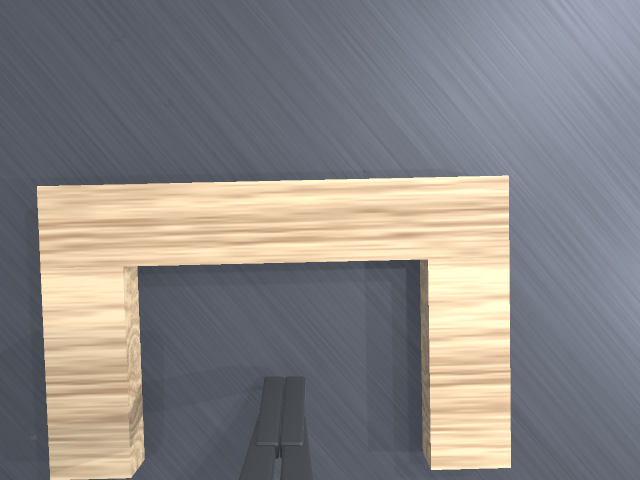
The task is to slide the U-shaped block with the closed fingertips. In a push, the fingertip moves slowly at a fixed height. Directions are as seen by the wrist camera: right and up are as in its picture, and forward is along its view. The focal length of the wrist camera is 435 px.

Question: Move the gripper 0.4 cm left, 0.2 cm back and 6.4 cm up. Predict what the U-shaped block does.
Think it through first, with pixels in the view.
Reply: The push goes from [285, 383] to [271, 184].
In the view, it goes mostly up.
The center of mass is at [278, 290].
The push's line passes through the center of mass.
Pushing up, through the center of mass, slides it with almost no turn.
Answer: It slides along with almost no turn.
